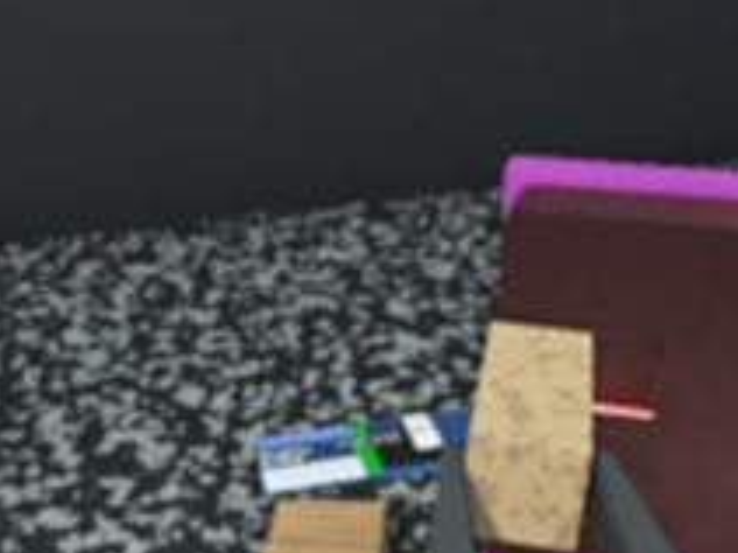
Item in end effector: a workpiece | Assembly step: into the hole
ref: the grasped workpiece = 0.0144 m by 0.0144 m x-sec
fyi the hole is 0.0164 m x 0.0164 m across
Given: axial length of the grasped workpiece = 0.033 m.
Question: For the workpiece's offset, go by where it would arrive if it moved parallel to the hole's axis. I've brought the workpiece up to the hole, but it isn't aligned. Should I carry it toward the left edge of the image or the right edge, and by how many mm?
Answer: The right edge, 13 mm
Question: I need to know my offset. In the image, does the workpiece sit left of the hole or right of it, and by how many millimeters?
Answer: Left of it, 13 mm
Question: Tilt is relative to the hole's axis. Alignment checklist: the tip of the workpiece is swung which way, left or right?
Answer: left
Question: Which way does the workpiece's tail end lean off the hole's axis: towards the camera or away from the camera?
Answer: towards
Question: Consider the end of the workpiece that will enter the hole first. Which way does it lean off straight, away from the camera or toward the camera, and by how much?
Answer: Away from the camera, 3.6°
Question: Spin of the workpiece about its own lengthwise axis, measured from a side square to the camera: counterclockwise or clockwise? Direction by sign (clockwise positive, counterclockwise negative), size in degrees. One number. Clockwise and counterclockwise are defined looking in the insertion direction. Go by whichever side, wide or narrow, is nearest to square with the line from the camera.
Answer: 1.5
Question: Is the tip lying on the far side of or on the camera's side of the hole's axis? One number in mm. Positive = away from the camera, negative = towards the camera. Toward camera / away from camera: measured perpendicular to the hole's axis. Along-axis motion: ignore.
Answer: -25
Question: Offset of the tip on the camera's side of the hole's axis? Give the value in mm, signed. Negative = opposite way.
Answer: 25
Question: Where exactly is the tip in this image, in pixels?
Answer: [535, 371]
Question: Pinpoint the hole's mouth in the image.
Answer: [614, 374]
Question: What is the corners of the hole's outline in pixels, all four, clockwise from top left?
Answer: [575, 334], [662, 343], [651, 414], [568, 403]
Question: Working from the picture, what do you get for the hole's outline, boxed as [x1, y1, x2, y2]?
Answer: [568, 334, 662, 414]
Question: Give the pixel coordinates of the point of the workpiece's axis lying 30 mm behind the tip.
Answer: [523, 481]
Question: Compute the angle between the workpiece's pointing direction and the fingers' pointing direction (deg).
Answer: 10.5°
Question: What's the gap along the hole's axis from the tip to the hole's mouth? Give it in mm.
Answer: 46 mm
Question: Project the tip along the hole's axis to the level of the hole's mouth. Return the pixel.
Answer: [569, 247]
